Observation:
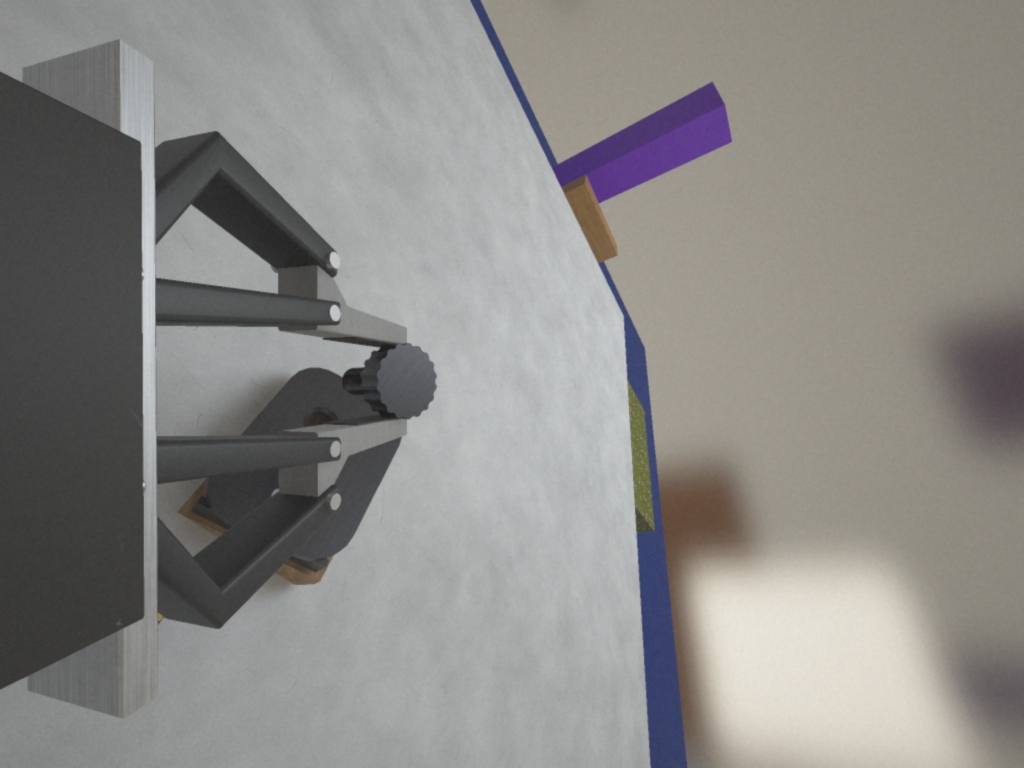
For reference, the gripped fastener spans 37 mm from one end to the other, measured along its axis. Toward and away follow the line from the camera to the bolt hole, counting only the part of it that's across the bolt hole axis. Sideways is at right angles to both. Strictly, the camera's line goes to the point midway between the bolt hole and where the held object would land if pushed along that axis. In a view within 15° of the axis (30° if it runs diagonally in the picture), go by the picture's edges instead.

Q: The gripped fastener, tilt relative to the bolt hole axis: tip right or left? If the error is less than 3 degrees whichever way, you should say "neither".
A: left

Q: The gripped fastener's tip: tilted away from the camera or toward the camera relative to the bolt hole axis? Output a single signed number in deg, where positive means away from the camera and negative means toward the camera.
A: 15

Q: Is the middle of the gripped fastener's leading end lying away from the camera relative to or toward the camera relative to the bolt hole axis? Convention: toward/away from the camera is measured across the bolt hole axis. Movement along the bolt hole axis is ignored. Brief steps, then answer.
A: Tip at (353,381), bolt hole at (321,422)
Gap along the axis ≈ 43.3 mm
Pushed straight in, it lands at (318,422)
Its miss has a component of 1.8 px toward the camera
Scale that way ≈ 1.83 px/mm
Offset = 1.8 / 1.83 = 1.0 mm
Final answer: toward

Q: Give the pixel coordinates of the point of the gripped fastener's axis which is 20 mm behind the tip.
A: (382,381)

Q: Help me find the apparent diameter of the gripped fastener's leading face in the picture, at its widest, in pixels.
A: 27 px

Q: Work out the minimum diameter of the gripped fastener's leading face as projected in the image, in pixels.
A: 24 px

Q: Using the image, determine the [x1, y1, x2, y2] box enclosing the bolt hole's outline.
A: [307, 410, 335, 435]

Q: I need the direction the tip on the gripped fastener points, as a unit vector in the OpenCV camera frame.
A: [-0.79, -0.01, 0.61]

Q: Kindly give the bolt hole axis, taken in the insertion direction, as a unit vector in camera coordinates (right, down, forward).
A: [-0.63, 0.47, 0.63]

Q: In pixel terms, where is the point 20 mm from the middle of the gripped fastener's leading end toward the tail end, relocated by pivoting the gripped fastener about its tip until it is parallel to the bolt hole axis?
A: (373,357)
